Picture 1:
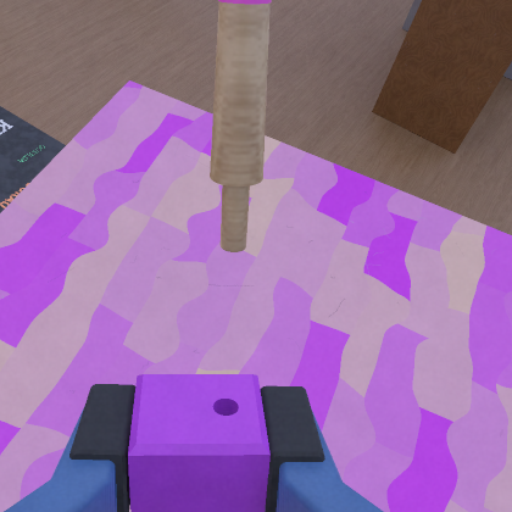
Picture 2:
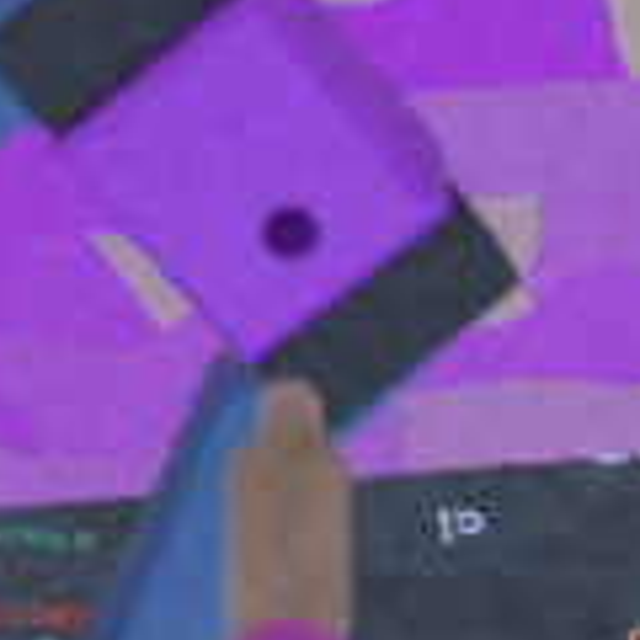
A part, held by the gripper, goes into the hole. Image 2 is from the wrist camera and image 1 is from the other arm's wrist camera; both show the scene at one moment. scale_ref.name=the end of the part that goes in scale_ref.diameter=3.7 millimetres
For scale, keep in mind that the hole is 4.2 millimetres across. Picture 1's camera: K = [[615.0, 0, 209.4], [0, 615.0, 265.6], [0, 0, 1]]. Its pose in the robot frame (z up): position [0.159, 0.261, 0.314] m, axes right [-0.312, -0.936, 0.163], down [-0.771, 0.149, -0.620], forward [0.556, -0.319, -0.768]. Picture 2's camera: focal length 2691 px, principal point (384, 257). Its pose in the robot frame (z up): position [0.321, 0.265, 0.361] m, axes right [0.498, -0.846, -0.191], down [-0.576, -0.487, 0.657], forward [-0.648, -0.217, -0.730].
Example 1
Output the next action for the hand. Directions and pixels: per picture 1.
It's lined up and straight, so slide it straight in.
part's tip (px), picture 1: (233, 246)
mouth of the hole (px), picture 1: (225, 406)
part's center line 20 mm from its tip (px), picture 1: (239, 102)
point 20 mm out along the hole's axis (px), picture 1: (230, 301)
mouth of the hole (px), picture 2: (290, 233)
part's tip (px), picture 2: (289, 405)
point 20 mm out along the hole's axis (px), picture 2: (289, 346)
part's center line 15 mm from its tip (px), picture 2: (288, 519)
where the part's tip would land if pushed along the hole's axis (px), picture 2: (290, 233)
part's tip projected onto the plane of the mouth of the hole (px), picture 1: (225, 406)
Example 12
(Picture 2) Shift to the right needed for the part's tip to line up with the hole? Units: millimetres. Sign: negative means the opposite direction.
0.0
